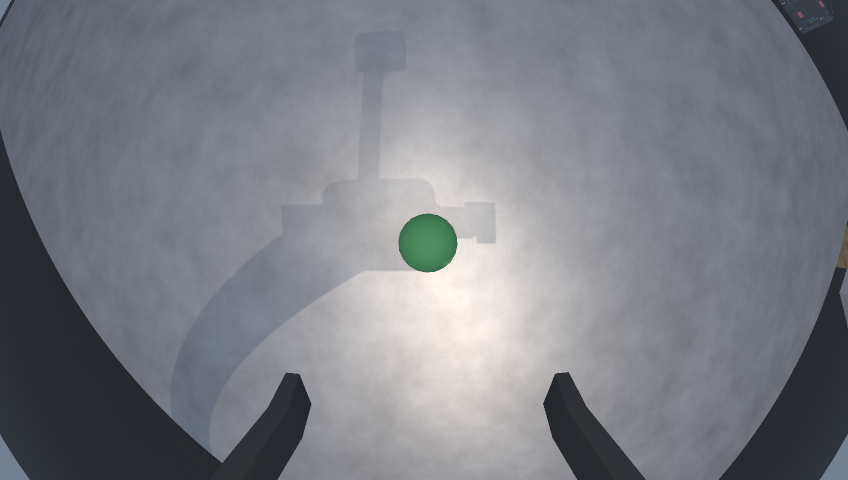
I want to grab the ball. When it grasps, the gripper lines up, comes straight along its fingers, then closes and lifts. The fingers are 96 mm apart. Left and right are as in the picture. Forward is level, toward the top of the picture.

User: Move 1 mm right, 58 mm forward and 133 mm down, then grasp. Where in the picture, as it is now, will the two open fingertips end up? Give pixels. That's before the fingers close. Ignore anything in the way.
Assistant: (363, 232) and (493, 231)

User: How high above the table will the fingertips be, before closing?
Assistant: 30 mm

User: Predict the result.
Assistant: It's held firmly, and lifts cleanly.
